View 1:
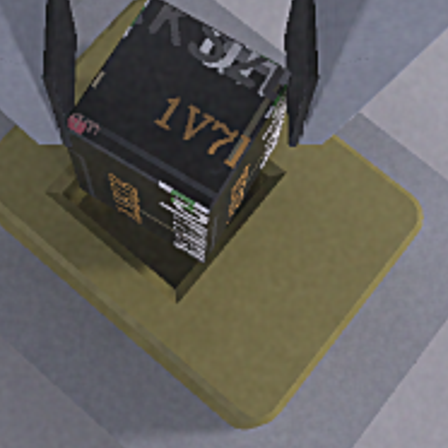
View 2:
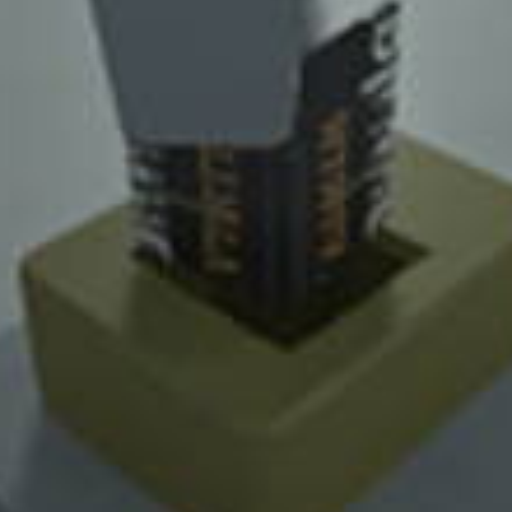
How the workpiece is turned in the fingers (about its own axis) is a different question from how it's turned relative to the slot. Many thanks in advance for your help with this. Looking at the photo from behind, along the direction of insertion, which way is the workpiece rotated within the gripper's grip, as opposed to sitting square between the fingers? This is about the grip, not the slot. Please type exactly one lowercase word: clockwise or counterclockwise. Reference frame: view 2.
clockwise
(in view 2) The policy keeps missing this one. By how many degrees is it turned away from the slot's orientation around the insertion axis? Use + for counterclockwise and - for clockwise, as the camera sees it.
9°
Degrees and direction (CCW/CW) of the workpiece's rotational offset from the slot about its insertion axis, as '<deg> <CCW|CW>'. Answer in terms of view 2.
9 CCW
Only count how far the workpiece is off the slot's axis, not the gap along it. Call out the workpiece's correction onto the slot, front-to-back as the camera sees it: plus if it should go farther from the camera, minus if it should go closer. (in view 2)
-2 mm
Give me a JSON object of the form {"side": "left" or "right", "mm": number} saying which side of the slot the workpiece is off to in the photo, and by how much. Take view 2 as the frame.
{"side": "left", "mm": 2}
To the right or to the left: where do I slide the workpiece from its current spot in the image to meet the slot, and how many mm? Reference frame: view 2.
To the right, 2 mm
